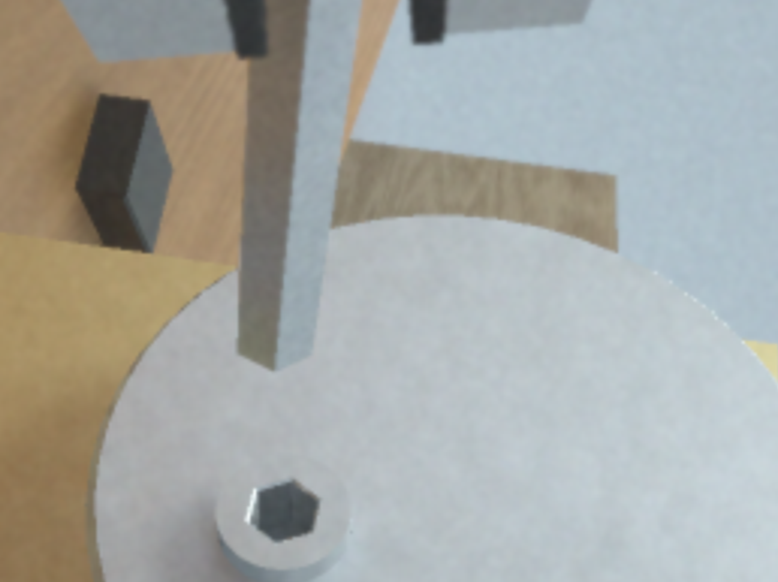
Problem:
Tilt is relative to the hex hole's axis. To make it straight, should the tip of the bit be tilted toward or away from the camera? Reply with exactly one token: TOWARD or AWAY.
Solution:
TOWARD

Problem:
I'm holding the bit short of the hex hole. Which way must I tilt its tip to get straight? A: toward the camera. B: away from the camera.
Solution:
A

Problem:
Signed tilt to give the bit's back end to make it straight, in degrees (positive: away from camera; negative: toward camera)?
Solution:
+4°

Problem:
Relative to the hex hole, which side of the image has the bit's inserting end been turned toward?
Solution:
Left

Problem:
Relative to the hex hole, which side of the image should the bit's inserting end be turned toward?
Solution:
Right

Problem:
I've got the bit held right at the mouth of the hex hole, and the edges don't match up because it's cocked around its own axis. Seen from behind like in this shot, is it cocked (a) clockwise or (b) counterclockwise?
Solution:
b

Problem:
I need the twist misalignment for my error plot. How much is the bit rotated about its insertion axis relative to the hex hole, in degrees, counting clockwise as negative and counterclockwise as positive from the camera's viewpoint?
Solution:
13°
